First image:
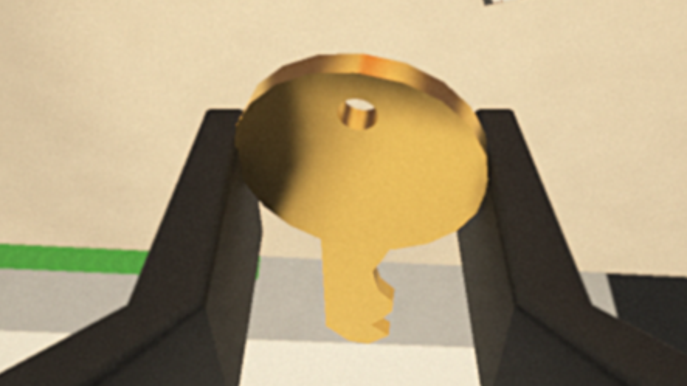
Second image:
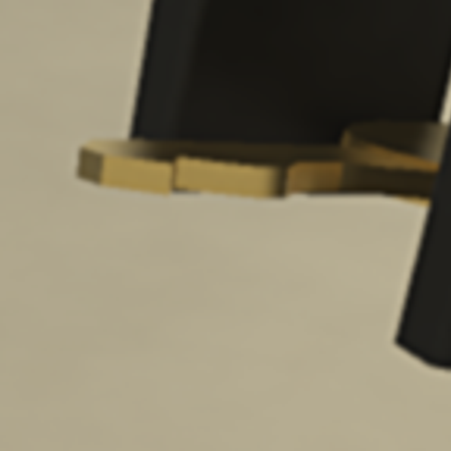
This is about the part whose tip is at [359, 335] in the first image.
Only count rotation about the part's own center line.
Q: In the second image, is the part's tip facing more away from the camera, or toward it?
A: toward

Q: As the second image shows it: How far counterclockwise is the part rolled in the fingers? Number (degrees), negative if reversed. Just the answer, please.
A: 9
